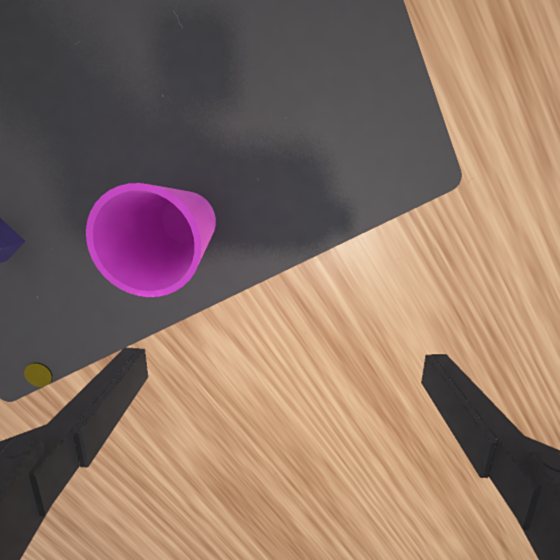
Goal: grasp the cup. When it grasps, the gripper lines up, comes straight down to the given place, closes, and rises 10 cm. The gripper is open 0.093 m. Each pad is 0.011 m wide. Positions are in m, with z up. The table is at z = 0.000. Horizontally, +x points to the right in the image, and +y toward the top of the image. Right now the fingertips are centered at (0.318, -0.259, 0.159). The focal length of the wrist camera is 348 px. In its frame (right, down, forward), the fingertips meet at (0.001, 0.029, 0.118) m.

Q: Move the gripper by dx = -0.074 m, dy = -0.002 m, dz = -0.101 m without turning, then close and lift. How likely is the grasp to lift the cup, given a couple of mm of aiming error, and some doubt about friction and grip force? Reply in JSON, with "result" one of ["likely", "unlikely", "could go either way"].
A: {"result": "unlikely"}

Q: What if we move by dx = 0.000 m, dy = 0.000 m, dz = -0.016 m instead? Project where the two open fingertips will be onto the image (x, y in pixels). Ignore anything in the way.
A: (163, 340) and (407, 345)

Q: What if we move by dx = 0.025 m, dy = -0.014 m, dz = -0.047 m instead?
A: (239, 335) and (434, 339)

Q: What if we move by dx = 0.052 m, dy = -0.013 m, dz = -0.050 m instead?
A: (296, 333) and (490, 336)

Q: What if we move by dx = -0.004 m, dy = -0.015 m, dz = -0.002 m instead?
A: (143, 397) and (404, 403)

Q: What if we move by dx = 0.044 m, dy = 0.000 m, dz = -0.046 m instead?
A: (278, 310) and (480, 314)

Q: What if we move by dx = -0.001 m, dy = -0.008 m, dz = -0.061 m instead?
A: (193, 313) and (374, 317)

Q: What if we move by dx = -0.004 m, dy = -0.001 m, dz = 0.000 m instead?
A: (134, 366) and (408, 372)

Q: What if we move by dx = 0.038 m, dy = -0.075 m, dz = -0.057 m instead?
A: (269, 427) and (436, 431)
